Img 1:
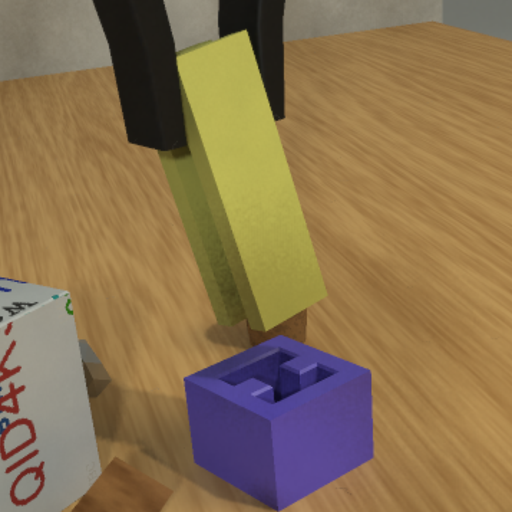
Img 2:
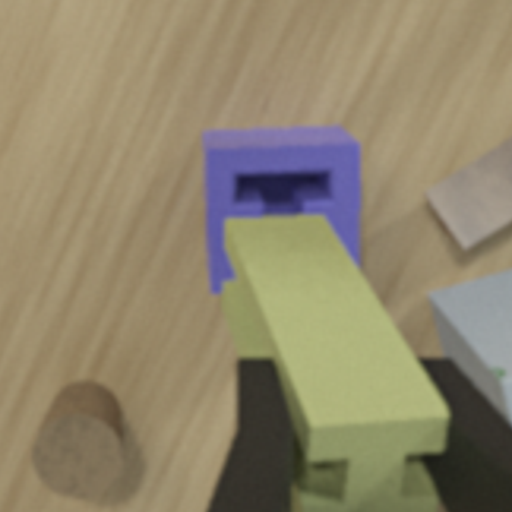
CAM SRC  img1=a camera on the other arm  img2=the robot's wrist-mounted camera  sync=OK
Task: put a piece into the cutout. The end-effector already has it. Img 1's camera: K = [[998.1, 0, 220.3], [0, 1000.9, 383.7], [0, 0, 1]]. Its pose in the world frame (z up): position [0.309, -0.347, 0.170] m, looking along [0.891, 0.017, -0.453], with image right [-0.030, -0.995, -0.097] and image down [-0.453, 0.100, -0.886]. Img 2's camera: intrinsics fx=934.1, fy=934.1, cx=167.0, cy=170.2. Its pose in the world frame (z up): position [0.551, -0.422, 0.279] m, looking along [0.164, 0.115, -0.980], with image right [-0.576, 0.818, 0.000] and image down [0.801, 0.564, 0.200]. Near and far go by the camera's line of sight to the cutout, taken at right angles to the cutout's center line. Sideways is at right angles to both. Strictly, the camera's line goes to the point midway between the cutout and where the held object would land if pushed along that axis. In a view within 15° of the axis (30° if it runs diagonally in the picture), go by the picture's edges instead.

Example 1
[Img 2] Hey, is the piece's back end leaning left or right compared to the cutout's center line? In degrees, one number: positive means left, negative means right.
-2
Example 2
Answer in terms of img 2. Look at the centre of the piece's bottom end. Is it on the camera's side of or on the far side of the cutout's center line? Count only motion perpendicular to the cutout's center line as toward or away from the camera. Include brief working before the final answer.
Img 2: tip at (271, 260), cutout at (284, 220)
Img 1: tip at (272, 310), cutout at (276, 374)
Let g be the gap along the axis, d the offset away from img 2's camera, and s the offset to the right in img 2
s ≈ -7.2 mm
In img 2 it looks 8.0 mm out along the axis: 0.28 g + 0.96 d + 0.05 s = 8.0
In img 1 it looks 19.7 mm out along the axis: 0.89 g + 0.22 d - 0.39 s = 19.7
Solving: g = 18.1 mm, d = 3.4 mm
=> Far side
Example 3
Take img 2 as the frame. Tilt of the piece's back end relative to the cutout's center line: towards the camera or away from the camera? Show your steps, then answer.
Tip at (271, 260)
50 mm back along its center line: (326, 377)
If it were straight, that would be at (298, 333)
The difference has a component of 54.6 px away from the camera
At about 4.57 px/mm, that's 54.6 / 4.57 = 11.9 mm
Its back end leans asin(11.9 / 50) = 14° that way, so its tip points towards the camera
=> Away
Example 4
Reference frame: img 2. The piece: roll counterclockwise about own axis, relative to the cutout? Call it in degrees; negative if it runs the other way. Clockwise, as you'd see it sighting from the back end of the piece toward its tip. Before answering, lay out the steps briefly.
Across its tip, its midline runs from (223, 263) to (319, 258)
Matched to the cutout, that would run from (223, 265) to (319, 256)
So it's rolled about 2° clockwise
=> -2
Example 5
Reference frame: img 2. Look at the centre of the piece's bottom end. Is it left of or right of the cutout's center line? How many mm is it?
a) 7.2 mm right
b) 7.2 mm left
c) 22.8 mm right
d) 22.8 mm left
b
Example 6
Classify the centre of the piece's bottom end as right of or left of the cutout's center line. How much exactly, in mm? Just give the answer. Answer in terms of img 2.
Left, 7.2 mm
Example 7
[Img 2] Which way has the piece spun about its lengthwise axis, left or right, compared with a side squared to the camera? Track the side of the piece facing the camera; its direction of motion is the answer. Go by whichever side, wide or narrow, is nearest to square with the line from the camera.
Right
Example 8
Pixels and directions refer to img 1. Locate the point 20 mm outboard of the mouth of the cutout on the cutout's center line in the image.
(271, 314)
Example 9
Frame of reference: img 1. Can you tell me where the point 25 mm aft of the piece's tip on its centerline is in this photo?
(247, 234)
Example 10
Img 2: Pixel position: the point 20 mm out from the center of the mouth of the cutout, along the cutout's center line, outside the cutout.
(293, 240)
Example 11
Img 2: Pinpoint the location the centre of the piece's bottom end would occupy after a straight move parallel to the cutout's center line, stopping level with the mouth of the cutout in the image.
(264, 241)
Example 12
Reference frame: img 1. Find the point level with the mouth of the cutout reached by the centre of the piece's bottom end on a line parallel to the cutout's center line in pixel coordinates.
(276, 362)
